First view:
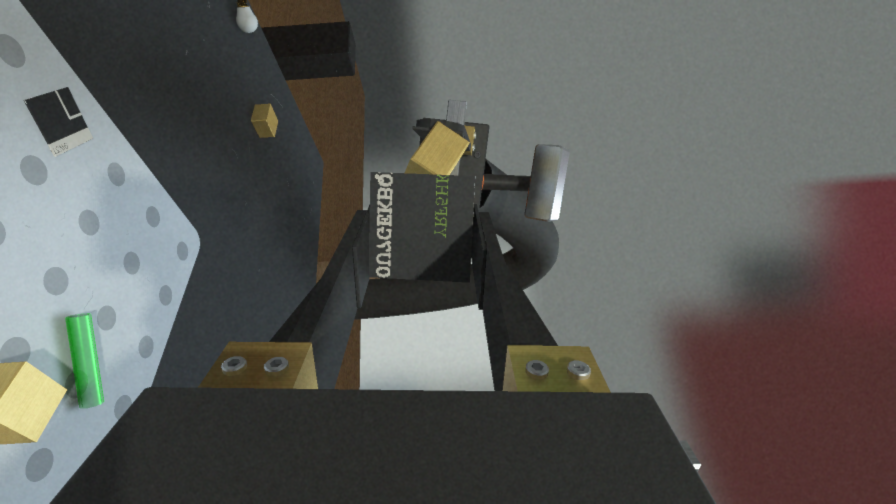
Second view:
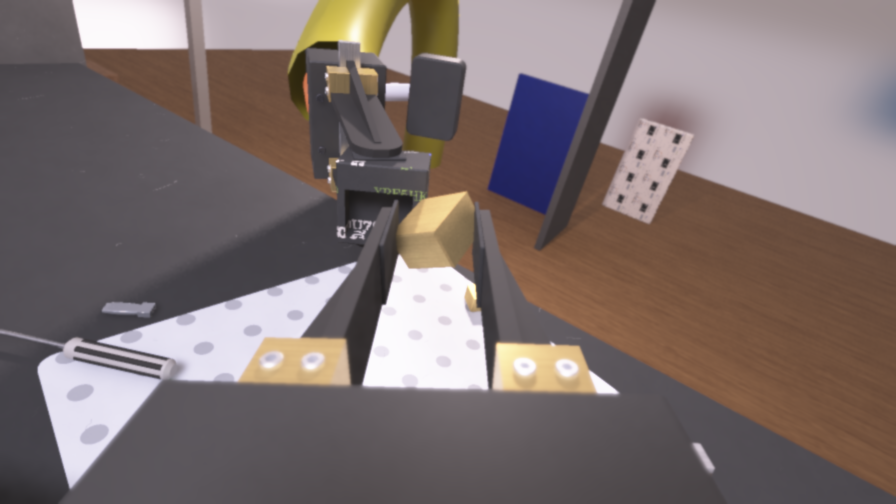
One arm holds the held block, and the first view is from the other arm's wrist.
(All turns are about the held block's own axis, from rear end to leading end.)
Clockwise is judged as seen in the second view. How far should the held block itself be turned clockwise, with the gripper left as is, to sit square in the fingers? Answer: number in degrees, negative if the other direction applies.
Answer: 30

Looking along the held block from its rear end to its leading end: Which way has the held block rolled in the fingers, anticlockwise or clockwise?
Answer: anticlockwise

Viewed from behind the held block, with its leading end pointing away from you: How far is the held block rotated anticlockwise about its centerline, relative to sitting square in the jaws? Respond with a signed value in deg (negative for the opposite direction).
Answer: 30

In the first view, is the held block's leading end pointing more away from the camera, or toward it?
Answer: toward

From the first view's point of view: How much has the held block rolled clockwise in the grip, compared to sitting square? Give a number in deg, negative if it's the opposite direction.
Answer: 30
